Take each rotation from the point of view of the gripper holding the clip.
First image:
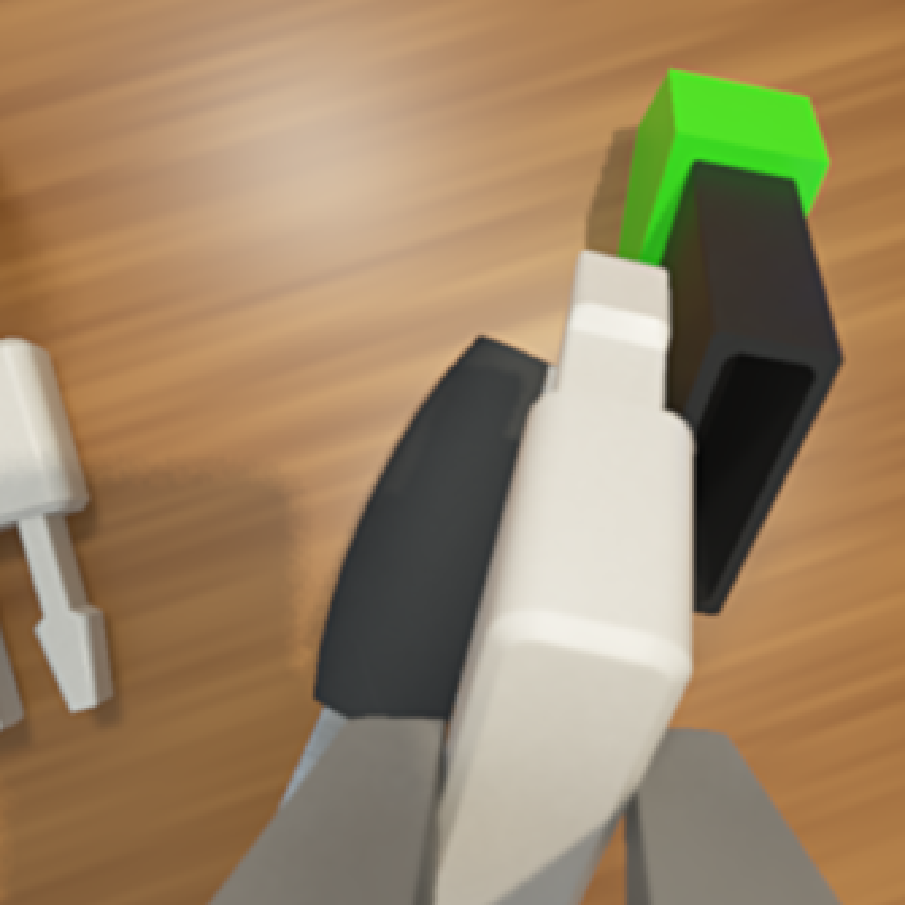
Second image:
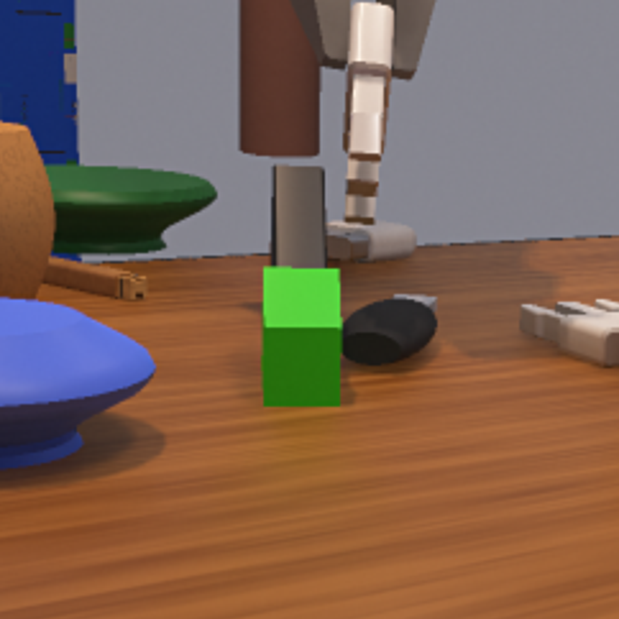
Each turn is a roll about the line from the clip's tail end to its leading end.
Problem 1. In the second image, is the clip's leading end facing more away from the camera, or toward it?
toward

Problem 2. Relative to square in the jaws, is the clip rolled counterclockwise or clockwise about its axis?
clockwise

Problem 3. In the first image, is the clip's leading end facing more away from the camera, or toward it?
away
